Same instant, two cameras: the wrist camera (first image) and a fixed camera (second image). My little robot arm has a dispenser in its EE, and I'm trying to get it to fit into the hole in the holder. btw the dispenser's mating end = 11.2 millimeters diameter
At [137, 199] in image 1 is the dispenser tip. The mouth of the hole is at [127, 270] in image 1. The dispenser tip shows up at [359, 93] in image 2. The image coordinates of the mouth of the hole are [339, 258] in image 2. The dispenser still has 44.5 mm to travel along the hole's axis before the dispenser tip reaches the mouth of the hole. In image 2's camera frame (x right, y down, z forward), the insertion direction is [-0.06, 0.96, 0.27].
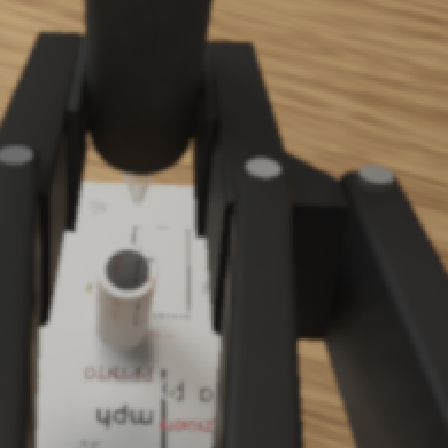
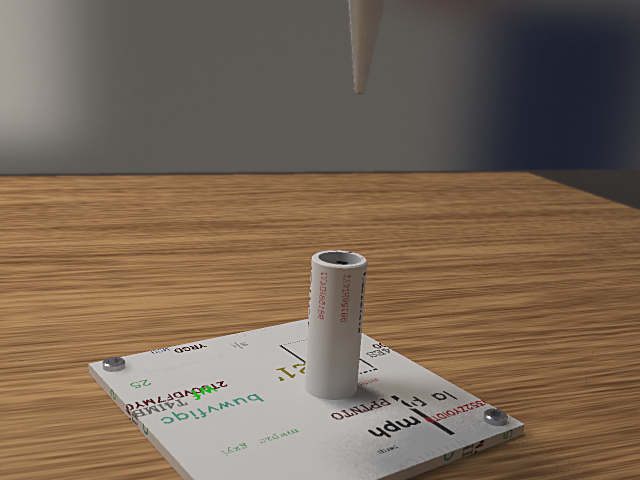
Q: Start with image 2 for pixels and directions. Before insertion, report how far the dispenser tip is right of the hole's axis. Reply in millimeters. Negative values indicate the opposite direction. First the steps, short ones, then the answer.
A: Tip at [359, 93], hole at [339, 258]
Gap along the axis ≈ 44.5 mm
Pushed straight in, it lands at [346, 261]
Its miss has a component of 7.1 px right
Scale that way ≈ 3.71 px/mm
Offset = 7.1 / 3.71 = 1.9 mm
Answer: +1.9
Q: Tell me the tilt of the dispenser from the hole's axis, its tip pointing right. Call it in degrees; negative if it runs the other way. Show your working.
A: Tip at [359, 93]
20 mm back along its center line: [365, 10]
If it were straight, that would be at [365, 10]
The difference has a component of 0.4 px right
At about 4.1 px/mm, that's 0.4 / 4.1 = 0.1 mm
Its back end leans asin(0.1 / 20) = 0° that way
Answer: 0
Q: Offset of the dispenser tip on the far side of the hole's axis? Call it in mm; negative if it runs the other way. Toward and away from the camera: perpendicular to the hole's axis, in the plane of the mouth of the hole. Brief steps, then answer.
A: Image 2: tip at [359, 93], hole at [339, 258]
Image 1: tip at [137, 199], hole at [127, 270]
Let g be the gap along the axis, d the offset away from image 2's camera, and s the offset to the right in image 2
s ≈ 1.9 mm
In image 2 it looks 41.8 mm out along the axis: 0.96 g + 0.29 d = 41.8
In image 1 it looks 15.0 mm out along the axis: 0.4 g + 0.76 d - 0.5 s = 15.0
Solving: g = 44.2 mm, d = -2.3 mm
Answer: -2.3
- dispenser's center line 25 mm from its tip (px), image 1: [140, 144]
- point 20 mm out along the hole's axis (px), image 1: [132, 235]
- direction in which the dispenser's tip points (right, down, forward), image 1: [-0.04, 0.50, 0.86]
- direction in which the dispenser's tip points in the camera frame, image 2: [-0.06, 0.94, 0.33]
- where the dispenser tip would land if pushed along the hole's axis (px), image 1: [127, 281]
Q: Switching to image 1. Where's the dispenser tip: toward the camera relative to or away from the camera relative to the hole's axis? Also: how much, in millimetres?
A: 3.2 mm toward
